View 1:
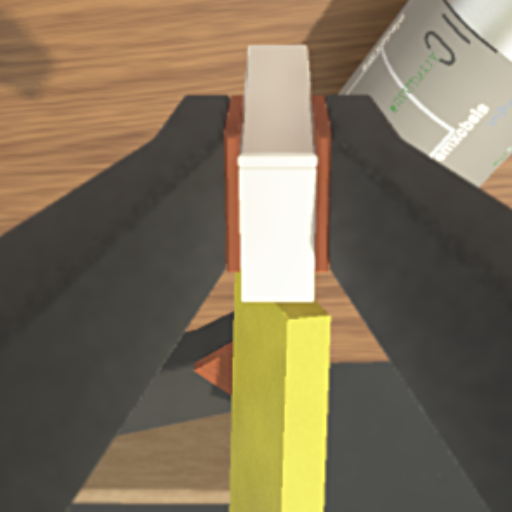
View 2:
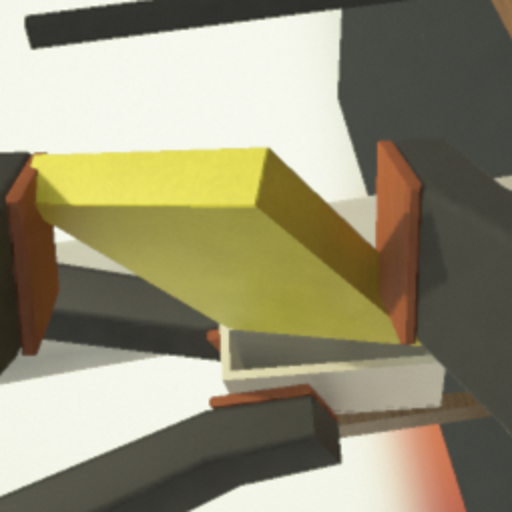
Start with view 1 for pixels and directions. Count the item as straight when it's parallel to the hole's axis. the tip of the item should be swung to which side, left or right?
left
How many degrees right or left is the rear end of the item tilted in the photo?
2° left.
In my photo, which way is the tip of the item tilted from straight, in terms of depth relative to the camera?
Away from the camera
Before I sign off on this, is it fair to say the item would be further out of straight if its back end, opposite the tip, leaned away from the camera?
No
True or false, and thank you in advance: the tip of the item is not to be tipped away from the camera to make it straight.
True
